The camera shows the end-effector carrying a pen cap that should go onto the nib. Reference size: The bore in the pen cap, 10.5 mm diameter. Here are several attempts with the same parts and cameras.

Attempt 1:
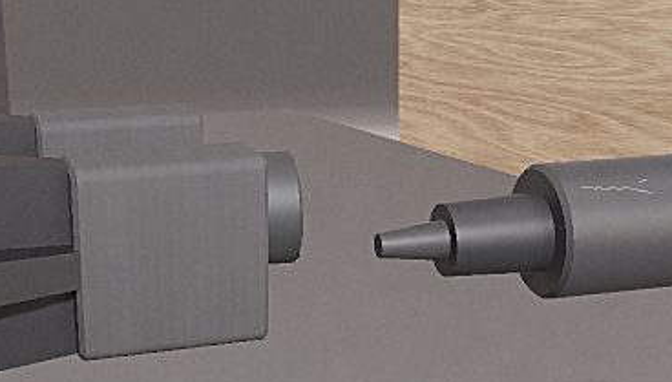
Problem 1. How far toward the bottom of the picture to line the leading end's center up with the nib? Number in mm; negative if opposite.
5
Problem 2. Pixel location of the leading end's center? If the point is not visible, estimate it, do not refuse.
(292, 205)

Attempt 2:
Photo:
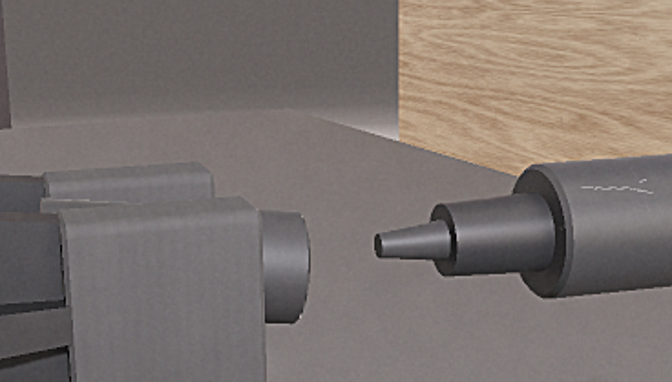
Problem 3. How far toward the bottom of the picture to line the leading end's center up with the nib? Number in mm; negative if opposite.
-2
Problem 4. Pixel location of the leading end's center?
(296, 267)

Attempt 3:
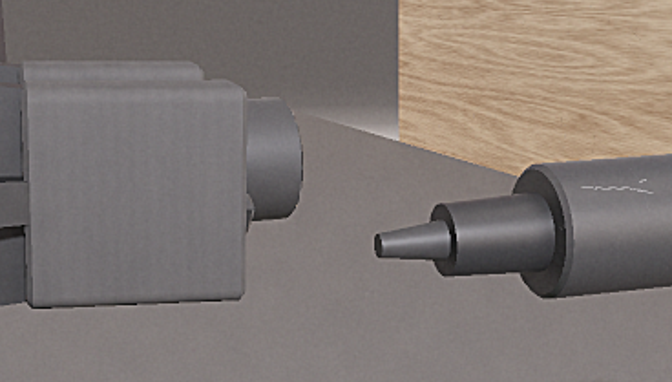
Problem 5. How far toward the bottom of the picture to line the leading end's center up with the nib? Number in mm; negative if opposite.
10
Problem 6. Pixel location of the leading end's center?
(281, 158)

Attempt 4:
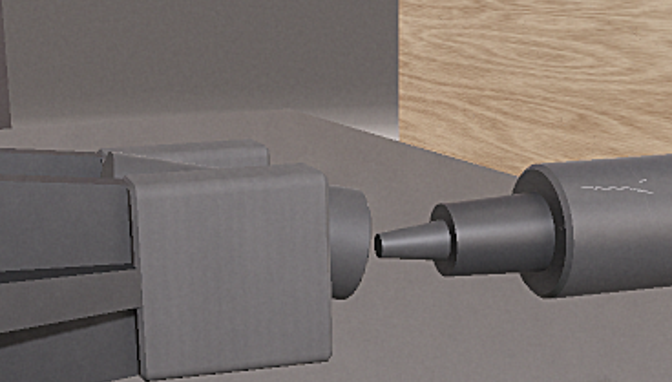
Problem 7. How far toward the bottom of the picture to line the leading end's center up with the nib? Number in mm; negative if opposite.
0
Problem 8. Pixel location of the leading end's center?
(351, 244)

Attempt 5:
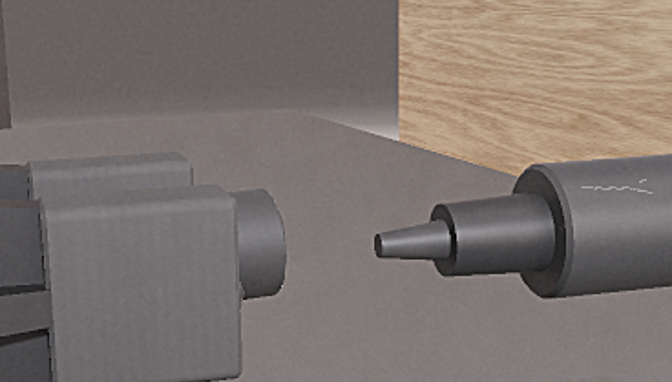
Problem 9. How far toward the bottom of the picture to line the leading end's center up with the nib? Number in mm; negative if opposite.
2
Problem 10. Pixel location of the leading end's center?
(267, 241)

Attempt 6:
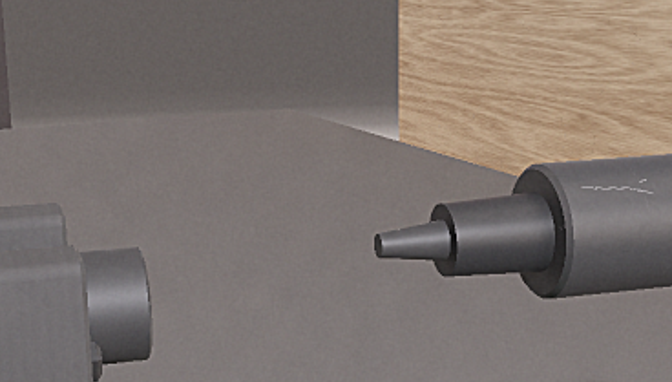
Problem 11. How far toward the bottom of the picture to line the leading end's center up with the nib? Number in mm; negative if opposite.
-4
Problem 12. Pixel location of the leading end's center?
(143, 302)

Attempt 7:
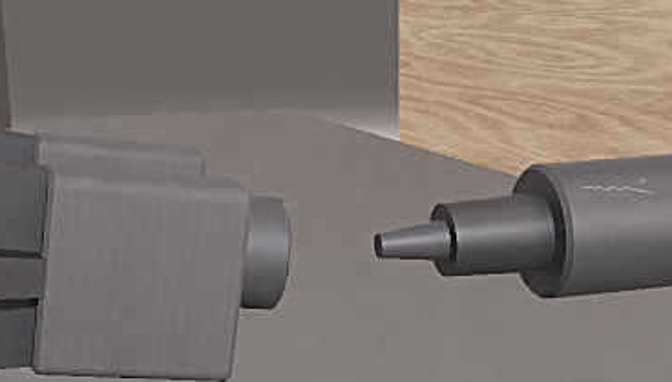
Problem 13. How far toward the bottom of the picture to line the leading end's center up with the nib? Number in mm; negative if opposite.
0
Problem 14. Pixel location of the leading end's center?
(275, 253)

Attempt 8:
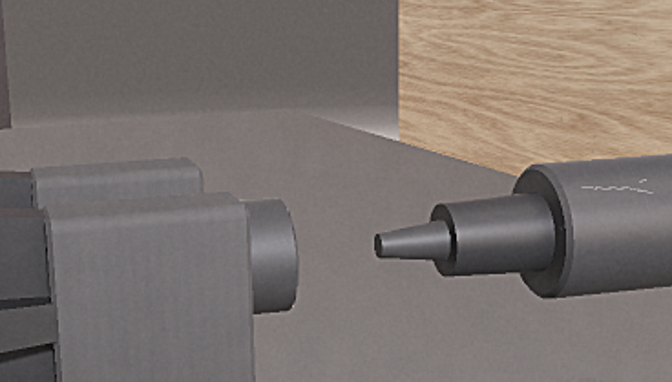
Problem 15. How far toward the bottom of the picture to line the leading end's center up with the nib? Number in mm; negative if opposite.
0
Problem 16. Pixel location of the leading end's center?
(284, 254)
